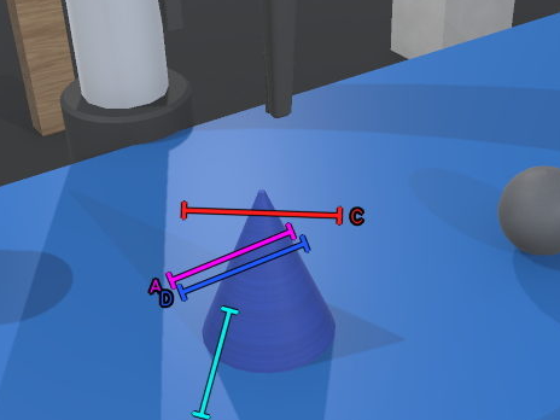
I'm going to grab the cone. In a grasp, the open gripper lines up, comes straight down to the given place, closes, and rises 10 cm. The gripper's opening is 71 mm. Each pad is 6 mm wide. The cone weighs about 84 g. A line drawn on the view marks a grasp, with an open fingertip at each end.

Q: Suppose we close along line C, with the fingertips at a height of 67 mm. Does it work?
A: Yes
